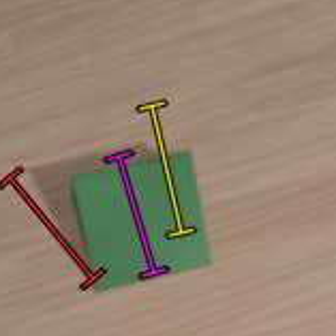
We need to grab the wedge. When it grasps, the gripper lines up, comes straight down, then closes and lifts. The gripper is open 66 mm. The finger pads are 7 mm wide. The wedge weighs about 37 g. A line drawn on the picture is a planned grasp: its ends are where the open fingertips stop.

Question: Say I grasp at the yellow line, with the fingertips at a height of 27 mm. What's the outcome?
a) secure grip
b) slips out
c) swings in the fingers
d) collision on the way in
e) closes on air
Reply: e
